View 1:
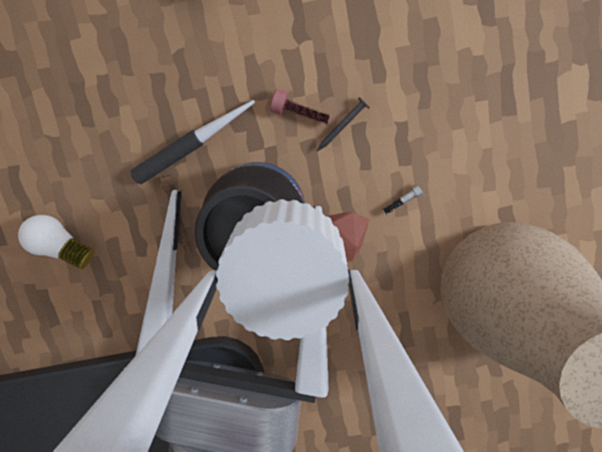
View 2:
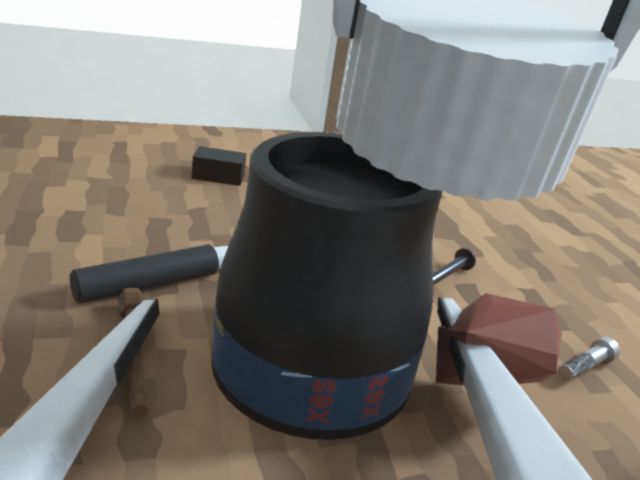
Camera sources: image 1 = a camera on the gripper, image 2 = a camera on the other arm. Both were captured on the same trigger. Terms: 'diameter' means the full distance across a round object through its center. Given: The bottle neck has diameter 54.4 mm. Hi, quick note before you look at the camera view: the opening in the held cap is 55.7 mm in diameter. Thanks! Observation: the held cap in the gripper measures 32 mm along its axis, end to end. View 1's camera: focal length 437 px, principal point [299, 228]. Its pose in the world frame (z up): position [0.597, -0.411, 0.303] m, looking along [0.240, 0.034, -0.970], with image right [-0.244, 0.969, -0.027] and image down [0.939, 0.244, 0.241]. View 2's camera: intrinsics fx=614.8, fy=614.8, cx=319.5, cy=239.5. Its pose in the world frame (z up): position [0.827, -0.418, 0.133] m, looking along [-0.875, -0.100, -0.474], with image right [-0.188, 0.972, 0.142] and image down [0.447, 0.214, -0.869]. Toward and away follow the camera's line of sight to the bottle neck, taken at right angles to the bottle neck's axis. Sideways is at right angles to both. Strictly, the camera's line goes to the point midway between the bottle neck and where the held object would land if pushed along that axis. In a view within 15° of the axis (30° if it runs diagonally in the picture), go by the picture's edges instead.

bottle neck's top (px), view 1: [243, 235]
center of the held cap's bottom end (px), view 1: [286, 255]
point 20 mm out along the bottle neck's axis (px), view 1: [237, 245]
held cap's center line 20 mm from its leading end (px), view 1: [283, 272]
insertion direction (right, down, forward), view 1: [0.03, -0.24, 0.97]
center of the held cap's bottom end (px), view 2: [449, 138]
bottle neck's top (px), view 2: [347, 164]
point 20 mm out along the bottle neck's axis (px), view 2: [360, 94]
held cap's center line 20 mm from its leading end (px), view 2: [471, 65]
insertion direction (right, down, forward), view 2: [-0.14, 0.87, 0.47]
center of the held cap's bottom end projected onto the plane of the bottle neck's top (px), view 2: [437, 184]
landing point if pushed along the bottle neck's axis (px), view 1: [287, 248]
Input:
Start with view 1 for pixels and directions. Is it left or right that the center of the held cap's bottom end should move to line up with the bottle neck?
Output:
left
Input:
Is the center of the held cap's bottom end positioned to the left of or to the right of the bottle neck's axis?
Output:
right
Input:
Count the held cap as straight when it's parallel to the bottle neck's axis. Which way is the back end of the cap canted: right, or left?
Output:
It's canted right.
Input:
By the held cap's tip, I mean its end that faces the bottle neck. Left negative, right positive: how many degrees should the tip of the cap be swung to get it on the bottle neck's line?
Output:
2.4°
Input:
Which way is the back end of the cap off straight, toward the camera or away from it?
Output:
Away from the camera, by 6.1°.
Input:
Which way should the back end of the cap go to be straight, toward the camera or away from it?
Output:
Toward the camera, by 6.1°.
